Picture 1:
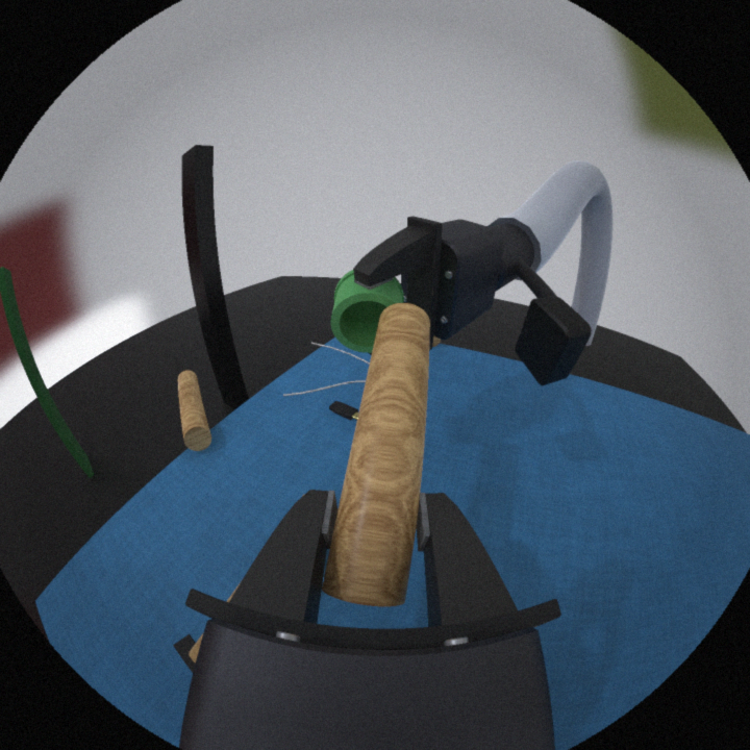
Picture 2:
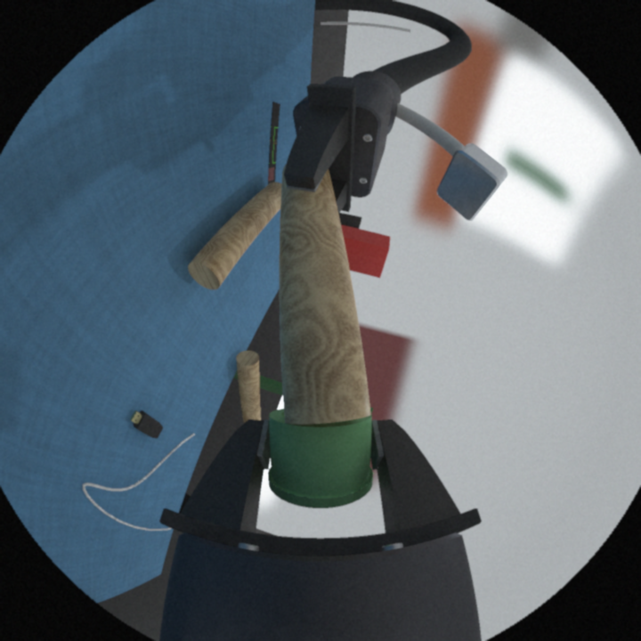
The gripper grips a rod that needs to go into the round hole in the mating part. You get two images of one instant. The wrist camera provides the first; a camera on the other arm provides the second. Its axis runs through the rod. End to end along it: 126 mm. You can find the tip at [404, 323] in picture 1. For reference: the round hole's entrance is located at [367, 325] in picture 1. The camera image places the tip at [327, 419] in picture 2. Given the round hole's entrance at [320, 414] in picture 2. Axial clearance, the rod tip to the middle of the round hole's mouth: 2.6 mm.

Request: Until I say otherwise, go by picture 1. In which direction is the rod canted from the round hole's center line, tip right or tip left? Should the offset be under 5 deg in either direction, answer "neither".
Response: Right
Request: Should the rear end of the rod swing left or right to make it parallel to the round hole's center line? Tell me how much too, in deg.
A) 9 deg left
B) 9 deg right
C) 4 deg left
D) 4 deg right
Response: B
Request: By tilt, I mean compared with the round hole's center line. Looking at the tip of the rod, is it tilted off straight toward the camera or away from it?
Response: Toward
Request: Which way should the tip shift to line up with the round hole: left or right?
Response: Left
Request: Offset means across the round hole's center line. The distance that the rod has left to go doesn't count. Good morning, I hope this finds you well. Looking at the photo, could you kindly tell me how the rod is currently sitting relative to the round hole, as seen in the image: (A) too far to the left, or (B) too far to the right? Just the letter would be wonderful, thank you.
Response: B
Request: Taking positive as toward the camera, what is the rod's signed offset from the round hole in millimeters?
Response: +2 mm
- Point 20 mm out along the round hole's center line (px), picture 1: [366, 349]
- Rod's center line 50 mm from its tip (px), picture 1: [394, 402]
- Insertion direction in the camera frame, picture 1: [0.00, -0.73, 0.68]
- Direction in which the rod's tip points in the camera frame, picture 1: [0.16, -0.79, 0.59]
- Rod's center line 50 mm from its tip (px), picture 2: [315, 280]
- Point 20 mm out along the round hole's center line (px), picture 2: [320, 365]
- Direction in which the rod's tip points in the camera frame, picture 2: [0.09, 0.93, -0.36]
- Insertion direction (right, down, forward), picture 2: [0.00, 0.98, -0.21]
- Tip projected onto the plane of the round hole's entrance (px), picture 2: [327, 426]
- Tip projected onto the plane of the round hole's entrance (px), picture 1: [404, 320]
